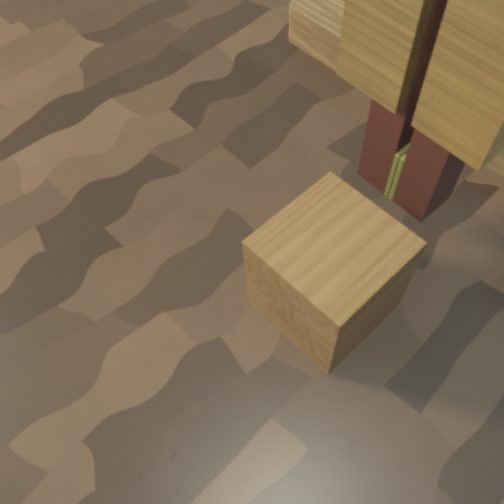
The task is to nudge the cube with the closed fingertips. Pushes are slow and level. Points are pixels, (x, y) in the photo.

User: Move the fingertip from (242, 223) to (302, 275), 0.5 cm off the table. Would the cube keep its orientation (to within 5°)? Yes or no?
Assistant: Yes
